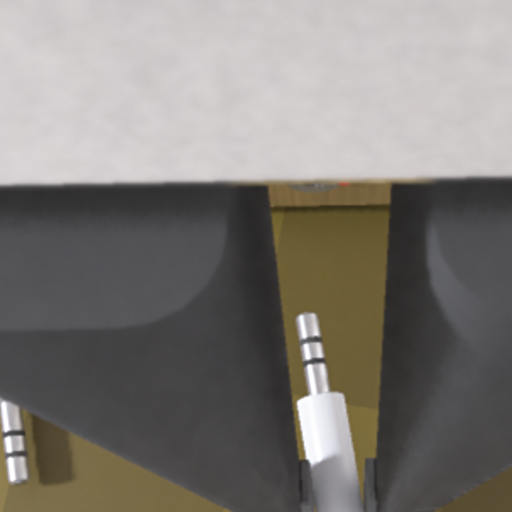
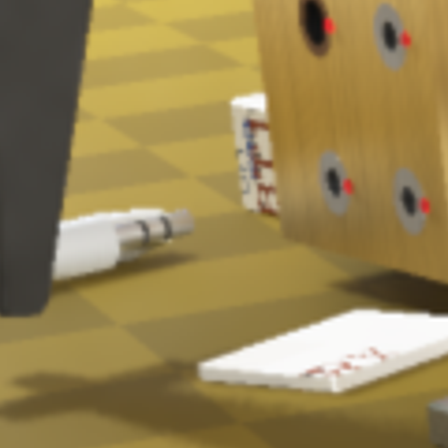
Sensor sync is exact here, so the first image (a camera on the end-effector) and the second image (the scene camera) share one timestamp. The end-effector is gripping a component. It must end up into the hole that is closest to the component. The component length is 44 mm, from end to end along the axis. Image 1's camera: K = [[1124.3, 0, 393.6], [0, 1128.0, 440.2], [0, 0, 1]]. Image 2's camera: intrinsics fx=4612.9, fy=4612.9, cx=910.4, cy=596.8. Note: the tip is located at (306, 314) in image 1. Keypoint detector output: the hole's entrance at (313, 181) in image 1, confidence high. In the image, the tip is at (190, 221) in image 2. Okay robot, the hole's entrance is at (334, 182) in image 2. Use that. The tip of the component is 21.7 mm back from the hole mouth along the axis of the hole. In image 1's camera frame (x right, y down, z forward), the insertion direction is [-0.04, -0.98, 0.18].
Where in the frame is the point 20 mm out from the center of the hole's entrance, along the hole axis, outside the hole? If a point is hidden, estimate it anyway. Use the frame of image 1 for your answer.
(316, 300)
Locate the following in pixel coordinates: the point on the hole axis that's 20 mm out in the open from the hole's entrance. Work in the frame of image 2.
(205, 208)
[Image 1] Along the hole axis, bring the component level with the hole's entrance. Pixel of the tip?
(303, 185)
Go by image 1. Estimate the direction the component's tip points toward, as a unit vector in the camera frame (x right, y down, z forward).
[-0.18, -0.97, 0.17]
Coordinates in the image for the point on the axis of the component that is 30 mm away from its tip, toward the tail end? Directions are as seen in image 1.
(337, 498)
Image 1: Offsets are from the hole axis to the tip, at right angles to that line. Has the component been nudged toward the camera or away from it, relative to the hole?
Away from it
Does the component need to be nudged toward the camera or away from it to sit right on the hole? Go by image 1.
Toward it
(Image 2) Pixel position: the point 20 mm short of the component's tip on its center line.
(66, 250)
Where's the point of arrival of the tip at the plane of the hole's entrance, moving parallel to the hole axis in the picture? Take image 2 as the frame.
(329, 193)
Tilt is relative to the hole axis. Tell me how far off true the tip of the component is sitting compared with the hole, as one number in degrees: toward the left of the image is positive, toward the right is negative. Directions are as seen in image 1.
8°
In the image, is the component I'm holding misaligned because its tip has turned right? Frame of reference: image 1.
No
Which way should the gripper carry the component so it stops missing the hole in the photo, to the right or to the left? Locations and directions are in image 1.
It should carry it to the right.
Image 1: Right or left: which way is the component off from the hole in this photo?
It's off to the left.
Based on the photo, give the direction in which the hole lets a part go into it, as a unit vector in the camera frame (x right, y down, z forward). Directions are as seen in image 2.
[0.83, -0.22, 0.52]
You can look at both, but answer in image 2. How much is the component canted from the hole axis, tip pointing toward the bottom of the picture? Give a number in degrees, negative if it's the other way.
-2
